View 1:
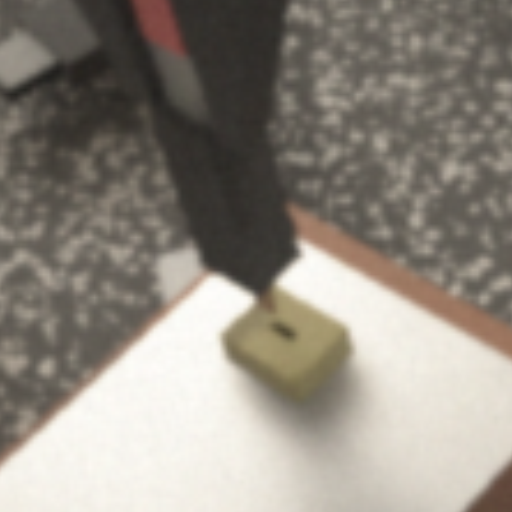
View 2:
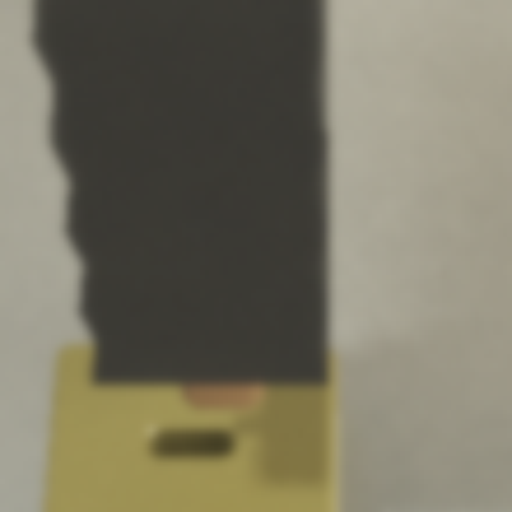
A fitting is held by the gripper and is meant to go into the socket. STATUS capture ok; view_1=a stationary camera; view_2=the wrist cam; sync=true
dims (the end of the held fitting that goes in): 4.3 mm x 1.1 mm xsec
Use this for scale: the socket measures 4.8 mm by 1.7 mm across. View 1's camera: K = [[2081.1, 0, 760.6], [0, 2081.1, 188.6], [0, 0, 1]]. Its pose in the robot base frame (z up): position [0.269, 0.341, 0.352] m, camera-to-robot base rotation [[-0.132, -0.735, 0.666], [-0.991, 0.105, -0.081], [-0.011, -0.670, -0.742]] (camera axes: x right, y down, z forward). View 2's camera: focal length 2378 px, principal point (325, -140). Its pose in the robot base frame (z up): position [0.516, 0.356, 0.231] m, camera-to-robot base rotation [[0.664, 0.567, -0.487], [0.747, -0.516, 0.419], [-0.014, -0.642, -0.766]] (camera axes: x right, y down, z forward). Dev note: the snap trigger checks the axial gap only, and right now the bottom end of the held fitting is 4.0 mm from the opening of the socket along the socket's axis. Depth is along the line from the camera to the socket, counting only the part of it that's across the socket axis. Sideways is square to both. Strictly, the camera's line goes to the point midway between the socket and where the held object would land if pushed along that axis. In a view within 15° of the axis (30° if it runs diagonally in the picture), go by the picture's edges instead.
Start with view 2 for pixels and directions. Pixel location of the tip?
(222, 403)
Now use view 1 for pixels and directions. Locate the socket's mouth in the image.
(283, 330)
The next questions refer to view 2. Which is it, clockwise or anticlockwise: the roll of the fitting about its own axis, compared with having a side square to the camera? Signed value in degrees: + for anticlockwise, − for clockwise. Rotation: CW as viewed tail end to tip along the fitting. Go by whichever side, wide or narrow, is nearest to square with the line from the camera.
-6
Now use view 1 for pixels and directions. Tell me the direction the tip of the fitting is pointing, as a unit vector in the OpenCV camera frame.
[0.02, 0.67, 0.75]
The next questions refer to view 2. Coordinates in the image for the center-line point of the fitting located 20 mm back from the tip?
(205, 197)
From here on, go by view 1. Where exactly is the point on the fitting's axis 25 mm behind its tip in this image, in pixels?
(231, 195)
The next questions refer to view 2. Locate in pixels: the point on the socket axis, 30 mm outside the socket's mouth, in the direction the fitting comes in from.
(152, 134)
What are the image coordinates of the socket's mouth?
(191, 442)
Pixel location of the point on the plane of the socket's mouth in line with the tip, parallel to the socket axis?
(226, 437)
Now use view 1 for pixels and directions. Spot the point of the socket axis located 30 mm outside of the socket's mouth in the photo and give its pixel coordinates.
(243, 194)
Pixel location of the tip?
(267, 309)
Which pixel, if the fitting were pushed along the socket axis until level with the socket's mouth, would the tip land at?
(272, 326)
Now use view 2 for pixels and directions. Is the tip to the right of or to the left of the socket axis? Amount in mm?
1.9 mm right
